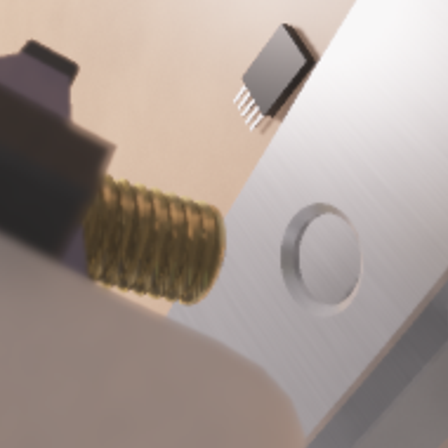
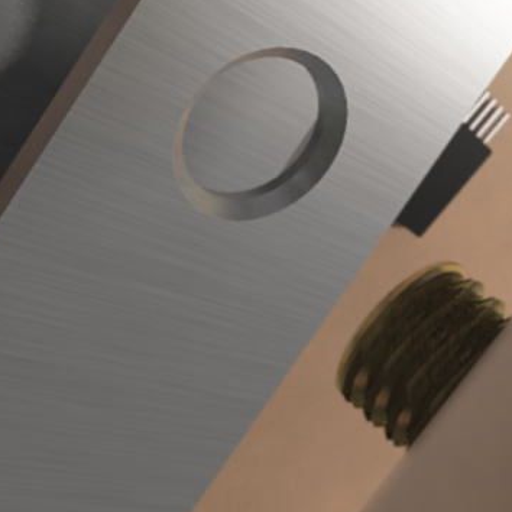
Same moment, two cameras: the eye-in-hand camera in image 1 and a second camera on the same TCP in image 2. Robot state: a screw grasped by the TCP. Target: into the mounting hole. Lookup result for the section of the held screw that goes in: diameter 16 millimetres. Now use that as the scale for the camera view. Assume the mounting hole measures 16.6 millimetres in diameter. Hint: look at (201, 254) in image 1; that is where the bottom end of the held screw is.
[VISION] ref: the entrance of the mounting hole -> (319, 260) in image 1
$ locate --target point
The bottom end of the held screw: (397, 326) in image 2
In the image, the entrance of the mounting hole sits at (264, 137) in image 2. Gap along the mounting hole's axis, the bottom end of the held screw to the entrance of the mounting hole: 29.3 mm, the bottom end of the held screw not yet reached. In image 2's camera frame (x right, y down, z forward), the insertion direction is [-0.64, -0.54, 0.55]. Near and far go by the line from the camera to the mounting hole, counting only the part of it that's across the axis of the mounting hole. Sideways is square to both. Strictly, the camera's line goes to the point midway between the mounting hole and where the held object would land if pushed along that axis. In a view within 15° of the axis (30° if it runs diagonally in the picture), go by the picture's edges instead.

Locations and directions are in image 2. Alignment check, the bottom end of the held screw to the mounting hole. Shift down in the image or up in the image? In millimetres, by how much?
up, 4.2 mm
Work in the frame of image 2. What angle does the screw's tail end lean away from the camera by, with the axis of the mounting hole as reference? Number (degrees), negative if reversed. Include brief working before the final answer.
If it were straight, the screw would be seen about 53° from end-on
It's seen about 70° from end-on
Its tail end leans 70 - 53 = 17° away from the camera, so its tip points towards the camera
=> +17
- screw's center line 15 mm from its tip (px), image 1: (109, 232)
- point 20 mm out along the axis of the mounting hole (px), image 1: (233, 265)
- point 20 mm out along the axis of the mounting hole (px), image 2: (371, 237)
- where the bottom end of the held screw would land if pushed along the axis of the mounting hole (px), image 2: (235, 166)
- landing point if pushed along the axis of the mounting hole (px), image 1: (334, 247)
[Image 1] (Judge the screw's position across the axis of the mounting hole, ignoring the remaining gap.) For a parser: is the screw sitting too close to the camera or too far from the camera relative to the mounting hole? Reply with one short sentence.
It is too close to the camera.
